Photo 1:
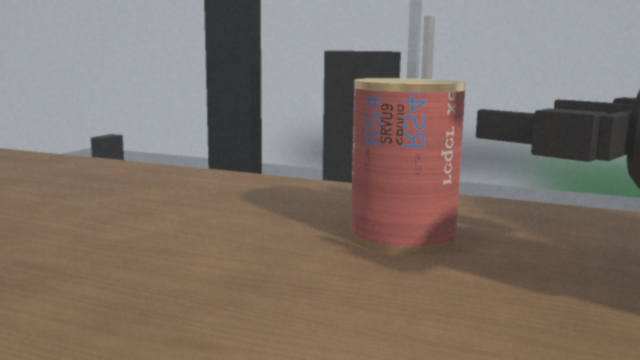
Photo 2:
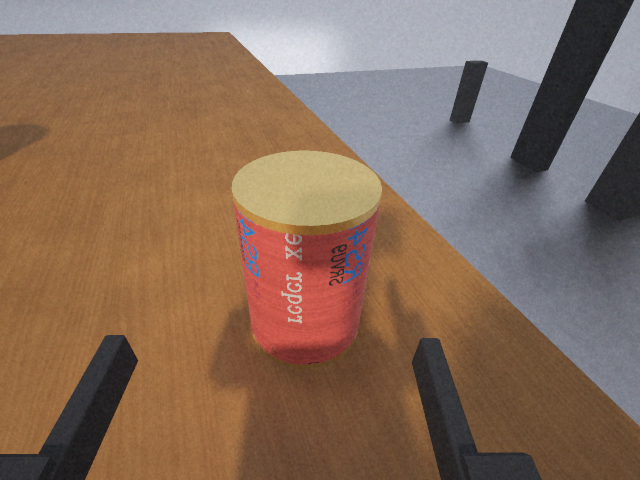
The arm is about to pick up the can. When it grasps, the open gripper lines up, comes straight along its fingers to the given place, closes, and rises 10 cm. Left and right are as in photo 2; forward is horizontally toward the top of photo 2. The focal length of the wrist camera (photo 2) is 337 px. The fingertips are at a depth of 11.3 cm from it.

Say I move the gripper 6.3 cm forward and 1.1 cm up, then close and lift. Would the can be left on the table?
Yes

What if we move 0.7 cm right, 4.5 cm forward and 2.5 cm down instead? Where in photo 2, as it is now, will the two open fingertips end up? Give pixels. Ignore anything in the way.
[204, 294] and [397, 297]
